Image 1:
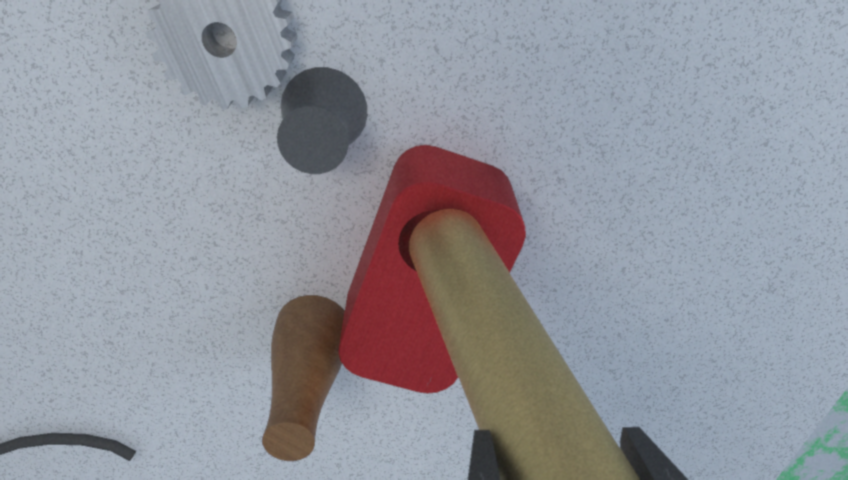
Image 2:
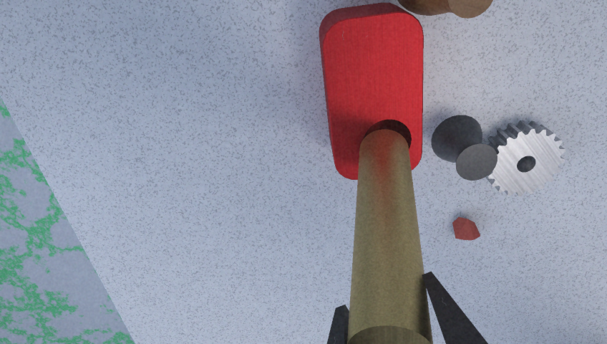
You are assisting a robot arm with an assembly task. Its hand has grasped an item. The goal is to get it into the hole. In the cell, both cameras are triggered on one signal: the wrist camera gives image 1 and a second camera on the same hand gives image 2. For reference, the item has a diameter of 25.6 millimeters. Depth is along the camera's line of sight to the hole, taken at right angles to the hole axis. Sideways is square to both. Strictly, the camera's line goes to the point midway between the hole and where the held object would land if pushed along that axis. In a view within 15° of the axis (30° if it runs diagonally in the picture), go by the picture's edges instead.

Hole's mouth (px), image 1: (435, 243)
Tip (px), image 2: (383, 150)
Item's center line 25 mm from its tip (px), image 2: (384, 177)
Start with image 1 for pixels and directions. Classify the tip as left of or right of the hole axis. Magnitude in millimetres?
Right, 3.6 mm
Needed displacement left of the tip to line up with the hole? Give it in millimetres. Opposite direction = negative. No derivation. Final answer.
3.6
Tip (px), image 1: (446, 243)
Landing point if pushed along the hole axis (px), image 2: (382, 147)
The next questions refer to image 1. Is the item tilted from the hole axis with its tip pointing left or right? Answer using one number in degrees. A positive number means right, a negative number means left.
-11
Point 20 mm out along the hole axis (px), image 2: (395, 158)
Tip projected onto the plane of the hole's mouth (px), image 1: (445, 238)
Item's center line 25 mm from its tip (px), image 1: (465, 280)
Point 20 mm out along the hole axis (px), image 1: (437, 274)
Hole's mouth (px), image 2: (387, 142)
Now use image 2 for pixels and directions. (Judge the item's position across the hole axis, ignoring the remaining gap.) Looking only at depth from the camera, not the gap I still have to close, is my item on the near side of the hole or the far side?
It's on the far side.
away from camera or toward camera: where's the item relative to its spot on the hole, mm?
away from camera, 2.1 mm
